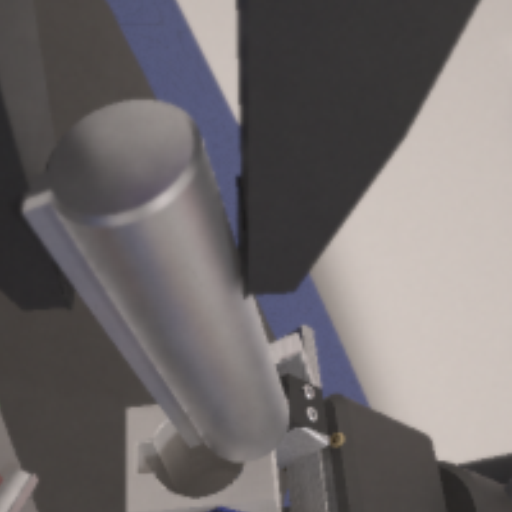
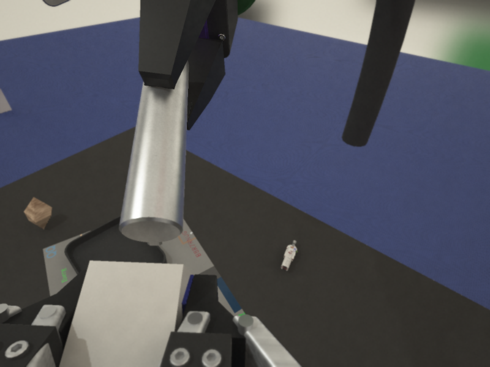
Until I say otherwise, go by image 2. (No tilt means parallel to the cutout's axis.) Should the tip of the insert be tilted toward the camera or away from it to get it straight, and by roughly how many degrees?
Away from the camera, 6.1°

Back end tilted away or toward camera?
away

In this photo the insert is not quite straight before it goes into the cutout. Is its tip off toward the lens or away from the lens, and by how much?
Toward the lens, 6.1°

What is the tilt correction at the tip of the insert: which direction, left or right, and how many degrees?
Left, 5.1°

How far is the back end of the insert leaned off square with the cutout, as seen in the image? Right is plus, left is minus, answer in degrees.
-5.1°

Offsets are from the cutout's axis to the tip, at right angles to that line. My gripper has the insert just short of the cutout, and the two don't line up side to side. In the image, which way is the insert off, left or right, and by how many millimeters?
Left, 3 mm

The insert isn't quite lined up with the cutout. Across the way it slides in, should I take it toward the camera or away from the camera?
away

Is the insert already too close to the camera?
Yes

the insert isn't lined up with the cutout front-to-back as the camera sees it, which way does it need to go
back, away from the camera
